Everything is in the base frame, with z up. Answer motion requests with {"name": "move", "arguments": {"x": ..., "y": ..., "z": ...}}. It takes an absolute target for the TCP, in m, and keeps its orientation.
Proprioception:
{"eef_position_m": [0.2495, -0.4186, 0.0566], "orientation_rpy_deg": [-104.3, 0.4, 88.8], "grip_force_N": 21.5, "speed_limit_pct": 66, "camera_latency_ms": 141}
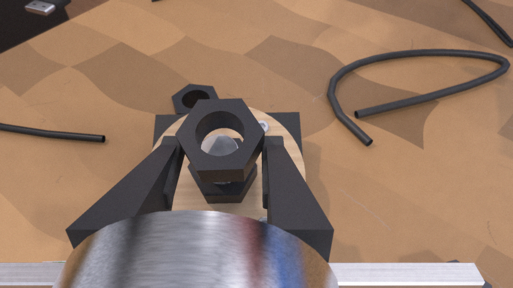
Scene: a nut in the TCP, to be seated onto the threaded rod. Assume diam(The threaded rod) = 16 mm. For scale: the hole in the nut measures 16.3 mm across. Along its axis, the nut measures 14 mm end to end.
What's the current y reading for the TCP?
-0.4186
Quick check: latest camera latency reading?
141 ms
